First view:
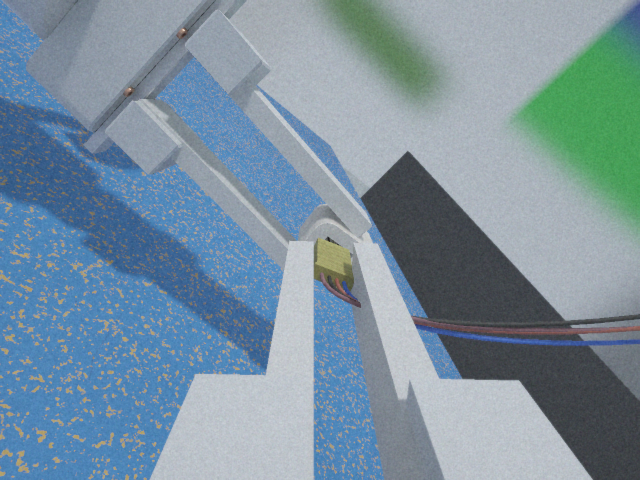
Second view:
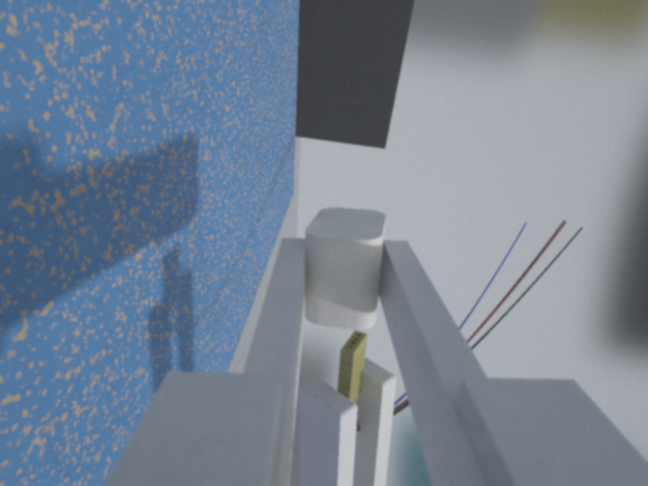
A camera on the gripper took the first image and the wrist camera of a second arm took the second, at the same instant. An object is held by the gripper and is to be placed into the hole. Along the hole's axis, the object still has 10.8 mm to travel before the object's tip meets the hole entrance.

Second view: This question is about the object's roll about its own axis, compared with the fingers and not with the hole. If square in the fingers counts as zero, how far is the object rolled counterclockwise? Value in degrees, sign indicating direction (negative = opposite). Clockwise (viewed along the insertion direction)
-21

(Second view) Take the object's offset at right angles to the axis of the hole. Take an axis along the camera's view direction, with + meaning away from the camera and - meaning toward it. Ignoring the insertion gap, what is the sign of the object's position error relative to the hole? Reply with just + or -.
-

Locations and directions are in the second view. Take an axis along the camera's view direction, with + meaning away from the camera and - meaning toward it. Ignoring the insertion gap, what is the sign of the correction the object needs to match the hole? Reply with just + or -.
+

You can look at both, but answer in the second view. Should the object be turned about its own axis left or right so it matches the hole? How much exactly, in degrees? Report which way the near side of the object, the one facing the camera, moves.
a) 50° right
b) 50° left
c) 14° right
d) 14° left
c

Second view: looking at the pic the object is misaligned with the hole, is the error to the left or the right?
to the right
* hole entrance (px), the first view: (336, 250)
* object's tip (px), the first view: (331, 248)
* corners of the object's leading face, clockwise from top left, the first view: (317, 237), (349, 249), (344, 259), (313, 247)
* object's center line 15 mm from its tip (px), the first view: (331, 262)
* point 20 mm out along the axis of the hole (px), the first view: (339, 267)
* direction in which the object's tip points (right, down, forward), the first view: [0.01, -0.36, 0.93]
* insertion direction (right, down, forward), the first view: [-0.01, -0.33, 0.94]
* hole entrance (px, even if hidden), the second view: (352, 309)
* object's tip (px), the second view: (354, 340)
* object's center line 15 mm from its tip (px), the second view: (351, 372)
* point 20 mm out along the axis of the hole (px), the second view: (349, 351)
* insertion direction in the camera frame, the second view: [0.02, -0.94, -0.35]
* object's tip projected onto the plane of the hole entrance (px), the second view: (355, 317)
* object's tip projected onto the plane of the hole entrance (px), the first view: (330, 240)
